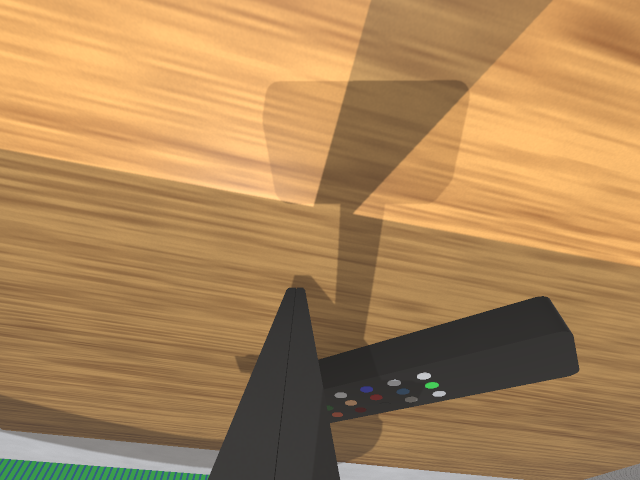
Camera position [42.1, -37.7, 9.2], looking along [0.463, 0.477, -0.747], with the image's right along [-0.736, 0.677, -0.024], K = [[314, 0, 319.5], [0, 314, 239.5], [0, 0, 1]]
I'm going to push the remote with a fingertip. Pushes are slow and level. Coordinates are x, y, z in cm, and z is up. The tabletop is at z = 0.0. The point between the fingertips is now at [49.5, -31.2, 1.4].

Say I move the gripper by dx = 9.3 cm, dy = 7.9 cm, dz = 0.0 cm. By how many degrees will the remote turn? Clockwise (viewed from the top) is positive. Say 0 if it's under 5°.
-14
